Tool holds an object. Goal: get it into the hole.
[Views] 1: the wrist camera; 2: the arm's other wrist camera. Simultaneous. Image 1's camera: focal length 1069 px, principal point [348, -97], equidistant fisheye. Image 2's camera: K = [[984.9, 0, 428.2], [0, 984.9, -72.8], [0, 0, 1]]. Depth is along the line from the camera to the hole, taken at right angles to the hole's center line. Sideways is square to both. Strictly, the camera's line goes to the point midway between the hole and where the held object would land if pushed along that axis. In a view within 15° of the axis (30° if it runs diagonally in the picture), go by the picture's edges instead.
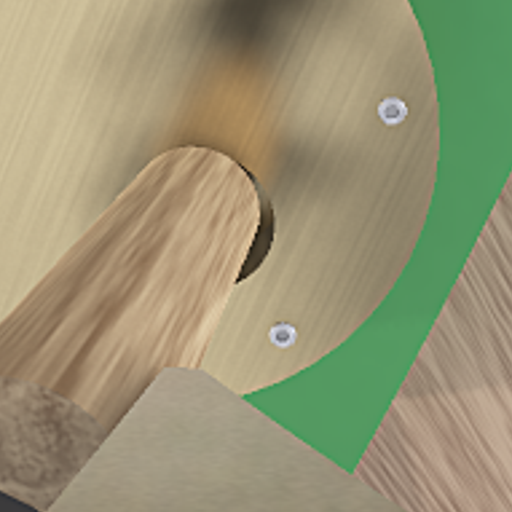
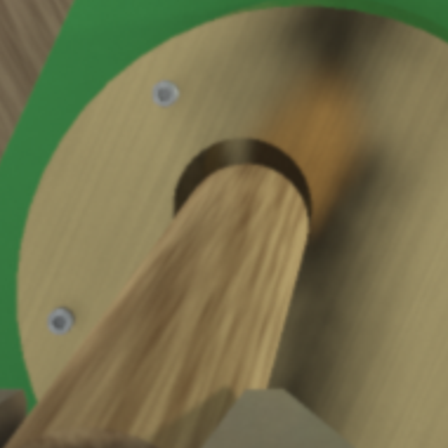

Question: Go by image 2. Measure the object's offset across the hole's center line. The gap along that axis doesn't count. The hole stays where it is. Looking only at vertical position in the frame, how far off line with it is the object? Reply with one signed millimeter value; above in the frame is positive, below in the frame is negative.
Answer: -2.8 mm
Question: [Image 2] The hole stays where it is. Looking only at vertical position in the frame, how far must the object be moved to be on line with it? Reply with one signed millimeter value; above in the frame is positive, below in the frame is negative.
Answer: +2.8 mm
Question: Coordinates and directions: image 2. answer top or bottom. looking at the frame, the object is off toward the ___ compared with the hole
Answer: bottom
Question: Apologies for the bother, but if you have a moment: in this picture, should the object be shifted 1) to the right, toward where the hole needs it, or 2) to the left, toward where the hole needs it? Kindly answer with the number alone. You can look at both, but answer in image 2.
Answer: 2
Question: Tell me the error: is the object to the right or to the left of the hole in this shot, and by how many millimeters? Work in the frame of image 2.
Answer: To the right, 0.8 millimeters
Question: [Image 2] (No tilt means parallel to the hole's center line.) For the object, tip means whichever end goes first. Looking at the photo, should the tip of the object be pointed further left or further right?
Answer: It should be pointed further right.
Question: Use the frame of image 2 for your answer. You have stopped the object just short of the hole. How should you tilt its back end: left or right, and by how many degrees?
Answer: Left, 2.3°
